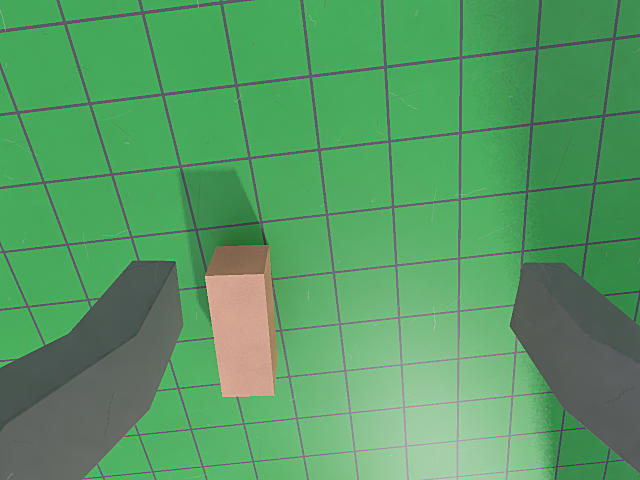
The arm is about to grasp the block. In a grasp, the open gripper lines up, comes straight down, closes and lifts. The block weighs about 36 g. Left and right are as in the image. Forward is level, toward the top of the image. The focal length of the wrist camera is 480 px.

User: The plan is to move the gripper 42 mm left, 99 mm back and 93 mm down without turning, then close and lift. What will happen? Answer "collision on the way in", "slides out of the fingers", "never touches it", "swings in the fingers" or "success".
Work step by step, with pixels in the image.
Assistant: Open fingertips: [164, 368] and [323, 367]
Their height above the table: 8 mm
Way in: clear.
The fingers overlap it by 20 mm from their tips.
Width at the pads: 23 mm
Once gripped, the pads press on it head-on.
Weight: about 36 g
Center of mass: [245, 321], 29 mm horizontally from the middle of where it's gripped
The pads can hold that.
Answer: success

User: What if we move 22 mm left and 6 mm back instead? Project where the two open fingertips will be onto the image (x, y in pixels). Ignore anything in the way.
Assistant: [90, 316] and [422, 317]
